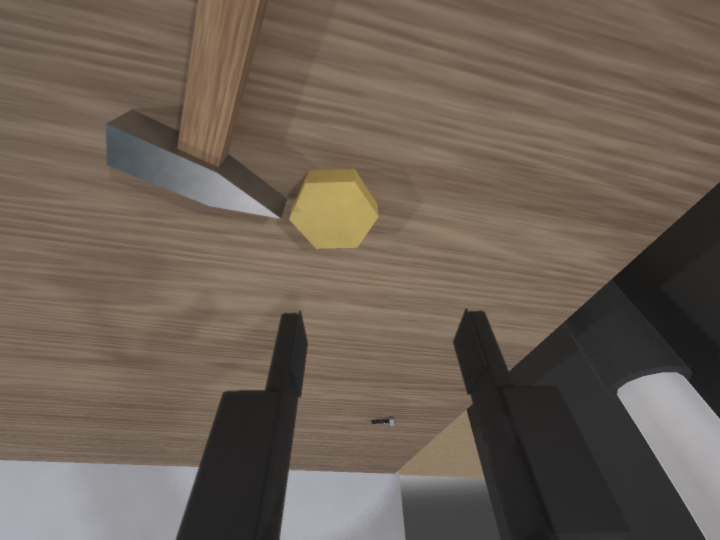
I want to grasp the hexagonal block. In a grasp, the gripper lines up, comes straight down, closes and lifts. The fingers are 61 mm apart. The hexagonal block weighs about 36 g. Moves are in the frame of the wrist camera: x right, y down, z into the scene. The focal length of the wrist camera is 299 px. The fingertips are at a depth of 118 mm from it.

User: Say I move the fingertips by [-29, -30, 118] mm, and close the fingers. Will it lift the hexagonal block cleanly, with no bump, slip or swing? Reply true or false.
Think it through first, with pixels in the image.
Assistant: Open fingertips: [296, 260] and [373, 259]
Their height above the table: 9 mm
Way in: clear.
Between the pads: nothing. They close 8 mm to the side of it.
Answer: false

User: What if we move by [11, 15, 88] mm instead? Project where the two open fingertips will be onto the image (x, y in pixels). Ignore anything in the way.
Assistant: [344, 324] and [432, 323]

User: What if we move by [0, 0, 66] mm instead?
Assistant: [324, 307] and [423, 306]
